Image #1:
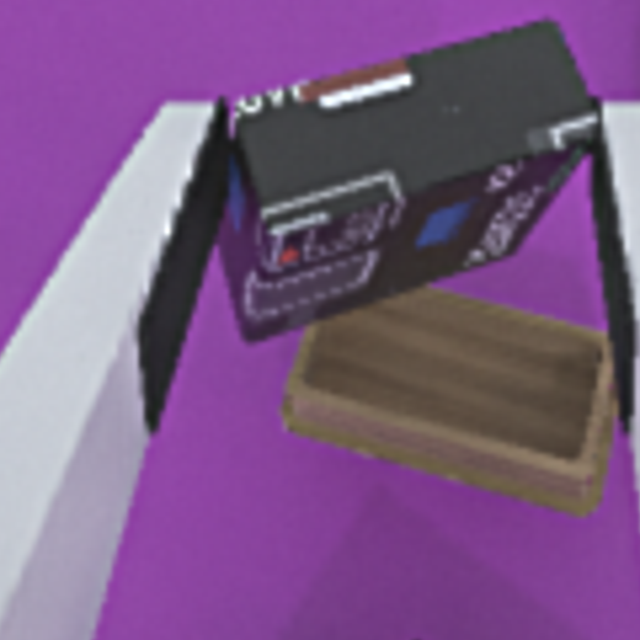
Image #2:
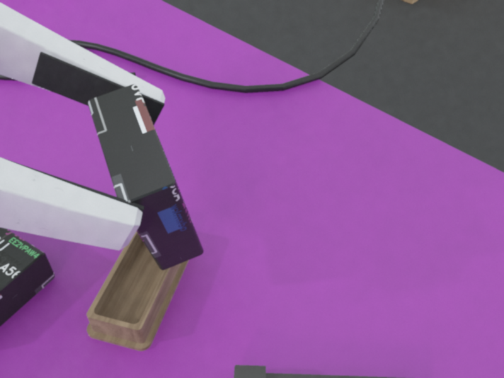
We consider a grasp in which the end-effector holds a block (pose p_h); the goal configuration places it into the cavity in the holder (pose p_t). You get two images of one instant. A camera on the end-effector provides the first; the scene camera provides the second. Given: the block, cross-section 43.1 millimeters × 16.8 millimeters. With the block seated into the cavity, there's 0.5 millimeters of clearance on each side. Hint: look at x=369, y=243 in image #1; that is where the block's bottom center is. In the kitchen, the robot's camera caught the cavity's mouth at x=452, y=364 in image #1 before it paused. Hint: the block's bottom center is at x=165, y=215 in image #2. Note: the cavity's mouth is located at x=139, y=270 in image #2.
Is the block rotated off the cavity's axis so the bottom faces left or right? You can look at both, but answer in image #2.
Right

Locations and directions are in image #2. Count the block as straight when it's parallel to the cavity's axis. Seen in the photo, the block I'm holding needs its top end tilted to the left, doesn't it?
No

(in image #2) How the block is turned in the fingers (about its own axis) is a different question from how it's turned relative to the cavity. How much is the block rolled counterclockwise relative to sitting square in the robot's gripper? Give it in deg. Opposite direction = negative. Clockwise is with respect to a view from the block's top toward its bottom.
21

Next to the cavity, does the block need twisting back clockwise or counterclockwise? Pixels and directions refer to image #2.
clockwise

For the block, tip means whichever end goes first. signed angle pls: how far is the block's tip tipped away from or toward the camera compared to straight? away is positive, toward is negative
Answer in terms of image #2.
+11°

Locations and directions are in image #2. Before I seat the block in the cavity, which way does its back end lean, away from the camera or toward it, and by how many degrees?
Toward the camera, by 11 degrees.

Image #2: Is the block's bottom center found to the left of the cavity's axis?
No

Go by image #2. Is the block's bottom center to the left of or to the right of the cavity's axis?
Right

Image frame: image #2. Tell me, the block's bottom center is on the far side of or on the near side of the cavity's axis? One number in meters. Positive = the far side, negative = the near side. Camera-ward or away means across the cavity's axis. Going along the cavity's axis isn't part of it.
0.0085

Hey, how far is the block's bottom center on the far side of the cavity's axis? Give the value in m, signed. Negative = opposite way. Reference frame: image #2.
0.0085
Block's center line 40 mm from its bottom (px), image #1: x=414, y=140
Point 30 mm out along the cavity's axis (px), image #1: x=446, y=283
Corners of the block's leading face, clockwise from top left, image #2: x=131, y=180, x=168, y=165, x=203, y=253, x=161, y=270
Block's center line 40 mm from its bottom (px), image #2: x=135, y=152
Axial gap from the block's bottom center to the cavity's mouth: 0.0191 m
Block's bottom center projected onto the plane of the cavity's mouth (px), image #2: x=170, y=246
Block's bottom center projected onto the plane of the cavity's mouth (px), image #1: x=379, y=296
